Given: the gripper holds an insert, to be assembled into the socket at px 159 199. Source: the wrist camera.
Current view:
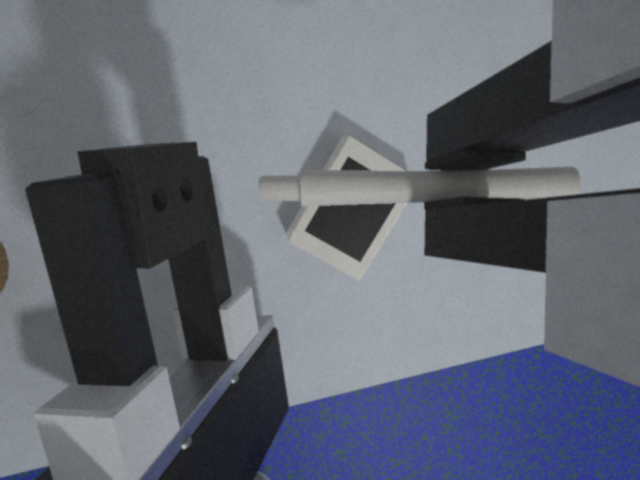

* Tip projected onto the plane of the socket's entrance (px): (170, 190)
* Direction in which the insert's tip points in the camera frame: [-1.00, 0.01, 0.03]
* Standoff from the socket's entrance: 27.0 mm

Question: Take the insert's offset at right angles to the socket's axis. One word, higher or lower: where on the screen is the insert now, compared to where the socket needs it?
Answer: higher

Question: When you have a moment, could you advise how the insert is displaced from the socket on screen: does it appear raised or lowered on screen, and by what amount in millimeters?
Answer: Raised, 2.4 mm
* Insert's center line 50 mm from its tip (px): (448, 186)

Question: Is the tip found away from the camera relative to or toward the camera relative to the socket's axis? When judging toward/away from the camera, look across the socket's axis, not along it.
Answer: Away

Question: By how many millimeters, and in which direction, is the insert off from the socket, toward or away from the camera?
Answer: 5.3 mm away from the camera
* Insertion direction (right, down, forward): [-0.97, -0.01, 0.24]
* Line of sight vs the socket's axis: 57 degrees

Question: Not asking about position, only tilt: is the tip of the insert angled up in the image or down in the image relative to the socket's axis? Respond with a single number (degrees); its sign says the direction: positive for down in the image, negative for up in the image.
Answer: 0

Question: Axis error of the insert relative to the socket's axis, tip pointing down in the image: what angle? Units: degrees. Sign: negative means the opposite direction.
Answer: 0

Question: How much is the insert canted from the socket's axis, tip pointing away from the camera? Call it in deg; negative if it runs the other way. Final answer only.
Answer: -12

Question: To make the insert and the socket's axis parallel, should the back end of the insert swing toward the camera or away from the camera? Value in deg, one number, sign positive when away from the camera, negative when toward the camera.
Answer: -12
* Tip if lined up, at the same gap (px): (252, 197)
